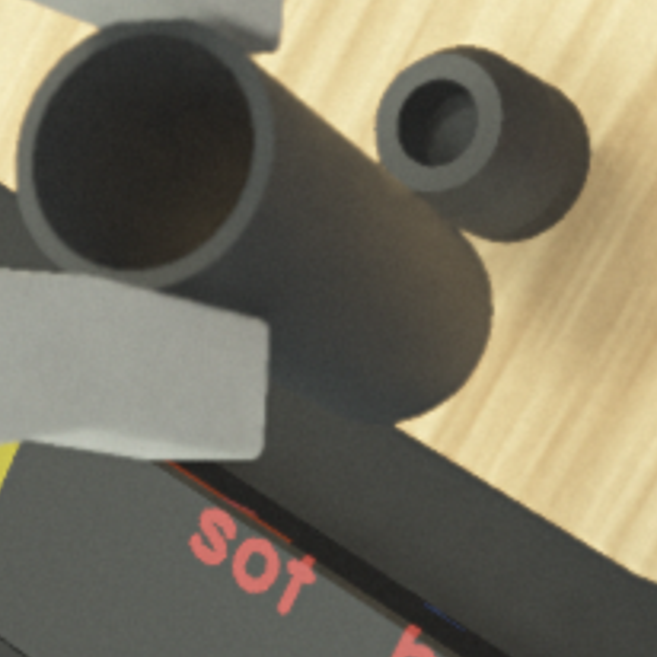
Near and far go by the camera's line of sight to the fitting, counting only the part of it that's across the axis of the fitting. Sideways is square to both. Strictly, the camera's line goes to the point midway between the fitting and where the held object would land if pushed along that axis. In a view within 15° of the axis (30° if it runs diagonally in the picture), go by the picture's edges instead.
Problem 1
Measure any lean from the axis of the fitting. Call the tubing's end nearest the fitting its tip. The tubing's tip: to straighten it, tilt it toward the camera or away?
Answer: Toward, by 4.6°.
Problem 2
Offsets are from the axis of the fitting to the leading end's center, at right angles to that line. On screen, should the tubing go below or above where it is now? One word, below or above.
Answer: above
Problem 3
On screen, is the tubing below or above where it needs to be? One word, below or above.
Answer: below
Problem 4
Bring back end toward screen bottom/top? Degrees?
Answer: Toward screen bottom, 5.8°
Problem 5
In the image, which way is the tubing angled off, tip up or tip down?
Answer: Tip down
